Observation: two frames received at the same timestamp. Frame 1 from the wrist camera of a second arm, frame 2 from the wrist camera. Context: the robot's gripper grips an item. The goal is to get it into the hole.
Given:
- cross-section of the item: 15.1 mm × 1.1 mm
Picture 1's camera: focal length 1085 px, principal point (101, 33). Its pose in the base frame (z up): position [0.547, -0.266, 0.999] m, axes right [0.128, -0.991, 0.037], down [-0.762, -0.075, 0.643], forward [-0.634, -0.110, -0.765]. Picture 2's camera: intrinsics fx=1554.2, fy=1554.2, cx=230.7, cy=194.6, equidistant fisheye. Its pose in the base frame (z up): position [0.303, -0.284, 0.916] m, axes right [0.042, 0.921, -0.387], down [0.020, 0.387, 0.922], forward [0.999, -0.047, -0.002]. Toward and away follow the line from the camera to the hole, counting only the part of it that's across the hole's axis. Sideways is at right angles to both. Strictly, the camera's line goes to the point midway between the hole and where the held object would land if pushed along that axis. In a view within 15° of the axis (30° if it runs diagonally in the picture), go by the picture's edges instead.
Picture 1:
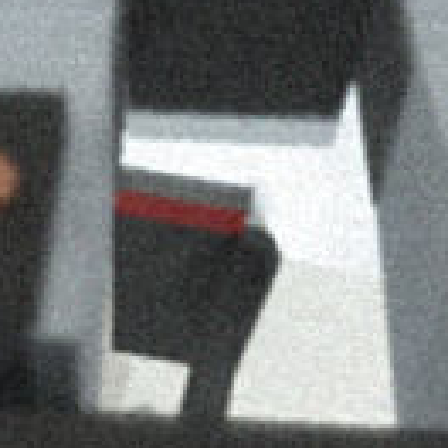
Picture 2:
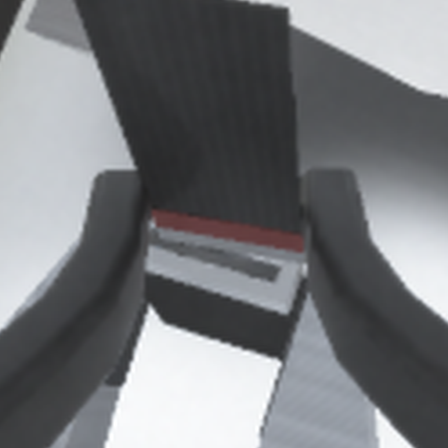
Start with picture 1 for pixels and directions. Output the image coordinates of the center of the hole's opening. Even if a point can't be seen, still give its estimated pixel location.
(231, 119)
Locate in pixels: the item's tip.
(183, 178)
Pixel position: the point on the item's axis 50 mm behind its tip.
(162, 337)
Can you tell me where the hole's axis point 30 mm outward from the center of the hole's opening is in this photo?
(213, 249)
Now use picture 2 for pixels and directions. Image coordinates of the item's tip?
(232, 246)
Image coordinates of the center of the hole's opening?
(208, 252)
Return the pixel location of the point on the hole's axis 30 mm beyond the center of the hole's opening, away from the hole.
(172, 167)
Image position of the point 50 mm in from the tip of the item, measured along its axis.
(189, 51)
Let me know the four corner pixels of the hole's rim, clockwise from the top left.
(143, 223), (280, 265), (274, 282), (136, 240)
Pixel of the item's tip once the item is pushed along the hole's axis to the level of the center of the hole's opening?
(242, 272)
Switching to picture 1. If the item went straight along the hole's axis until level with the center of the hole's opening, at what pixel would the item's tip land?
(187, 125)
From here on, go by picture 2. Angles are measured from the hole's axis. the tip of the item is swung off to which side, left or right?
left
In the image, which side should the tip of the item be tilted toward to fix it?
Right
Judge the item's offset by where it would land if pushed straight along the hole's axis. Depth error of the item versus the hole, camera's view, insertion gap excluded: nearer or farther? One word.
nearer
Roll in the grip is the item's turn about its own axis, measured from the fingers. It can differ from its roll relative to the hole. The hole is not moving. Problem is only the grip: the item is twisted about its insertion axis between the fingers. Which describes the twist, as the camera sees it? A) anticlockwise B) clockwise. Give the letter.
B
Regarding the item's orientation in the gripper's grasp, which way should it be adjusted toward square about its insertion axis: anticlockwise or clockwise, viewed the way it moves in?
Anticlockwise
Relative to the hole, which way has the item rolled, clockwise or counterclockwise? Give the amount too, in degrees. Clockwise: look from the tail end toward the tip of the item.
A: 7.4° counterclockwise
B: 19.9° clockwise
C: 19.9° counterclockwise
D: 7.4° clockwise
A
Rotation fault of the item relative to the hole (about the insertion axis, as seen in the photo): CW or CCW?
CCW
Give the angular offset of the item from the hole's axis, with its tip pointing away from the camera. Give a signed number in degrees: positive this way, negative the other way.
-0.3
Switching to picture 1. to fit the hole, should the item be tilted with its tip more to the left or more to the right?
left
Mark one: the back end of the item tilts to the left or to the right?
left
